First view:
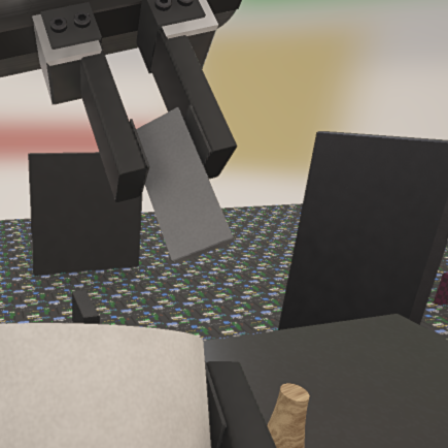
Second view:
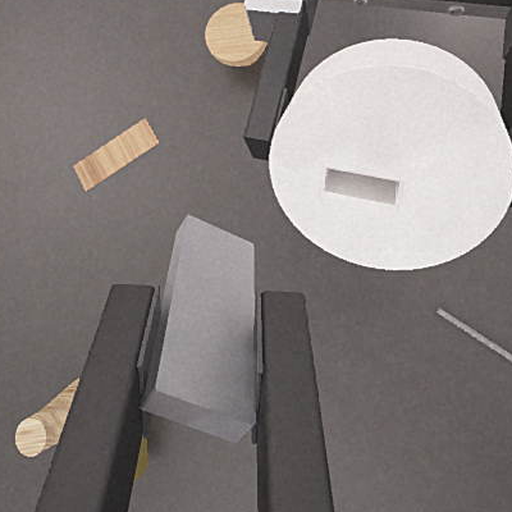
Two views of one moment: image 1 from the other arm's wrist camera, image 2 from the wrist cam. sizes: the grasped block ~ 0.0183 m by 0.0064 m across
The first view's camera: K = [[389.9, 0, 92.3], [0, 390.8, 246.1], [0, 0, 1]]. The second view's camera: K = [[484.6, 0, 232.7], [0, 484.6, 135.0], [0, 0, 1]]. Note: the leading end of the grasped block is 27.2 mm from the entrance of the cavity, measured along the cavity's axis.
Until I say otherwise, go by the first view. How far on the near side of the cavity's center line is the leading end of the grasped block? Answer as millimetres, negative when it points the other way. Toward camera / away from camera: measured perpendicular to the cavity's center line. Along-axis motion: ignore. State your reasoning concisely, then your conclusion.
The first view: tip at (203, 251), cavity at (93, 342)
The second view: tip at (215, 237), cavity at (360, 188)
Let g be the gap along the axis, d the offset away from the first view's camera, and s the offset to the right in the first view
s ≈ 31.0 mm
In the first view it looks 26.6 mm out along the axis: 1.0 g - 0.09 d + 0.01 s = 26.6
In the second view it looks 18.5 mm out along the axis: 0.53 g + 0.84 d - 0.14 s = 18.5
Solving: g = 27.2 mm, d = 10.0 mm
So: -10.0
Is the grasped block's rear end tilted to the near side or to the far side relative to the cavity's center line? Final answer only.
Near side
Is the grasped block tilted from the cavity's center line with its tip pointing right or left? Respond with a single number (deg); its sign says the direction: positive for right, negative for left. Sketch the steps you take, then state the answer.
Tip at (203, 251)
30 mm back along its center line: (170, 165)
If it were straight, that would be at (196, 162)
The difference has a component of 27.0 px left
At about 3.2 px/mm, that's 27.0 / 3.2 = 8.4 mm
Its rear end leans asin(8.4 / 30) = 16° that way, so its tip points right
So: 16
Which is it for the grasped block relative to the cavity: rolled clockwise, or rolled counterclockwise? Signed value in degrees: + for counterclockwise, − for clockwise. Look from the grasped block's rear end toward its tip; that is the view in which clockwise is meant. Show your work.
Across its tip, its midline runs from (174, 262) to (234, 240)
Matched to the cavity, that would run from (174, 259) to (232, 243)
So it's rolled about 26° clockwise
So: -26
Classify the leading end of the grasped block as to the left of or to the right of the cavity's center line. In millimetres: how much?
Right, 31.0 mm
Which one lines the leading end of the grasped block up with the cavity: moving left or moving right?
Left
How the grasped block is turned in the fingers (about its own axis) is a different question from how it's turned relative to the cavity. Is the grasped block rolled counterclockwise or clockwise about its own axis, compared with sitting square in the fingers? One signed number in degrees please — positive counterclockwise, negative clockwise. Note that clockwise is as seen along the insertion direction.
-26
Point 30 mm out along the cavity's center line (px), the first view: (95, 234)
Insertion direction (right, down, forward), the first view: [-0.02, 0.95, -0.32]
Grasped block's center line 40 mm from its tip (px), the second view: (201, 384)
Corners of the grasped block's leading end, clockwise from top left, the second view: (187, 213), (253, 242), (241, 260), (176, 231)
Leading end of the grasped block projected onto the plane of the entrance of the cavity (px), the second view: (246, 181)
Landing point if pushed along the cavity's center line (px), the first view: (211, 346)
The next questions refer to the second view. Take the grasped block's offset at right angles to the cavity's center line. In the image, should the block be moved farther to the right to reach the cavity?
Yes
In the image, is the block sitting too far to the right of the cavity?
No
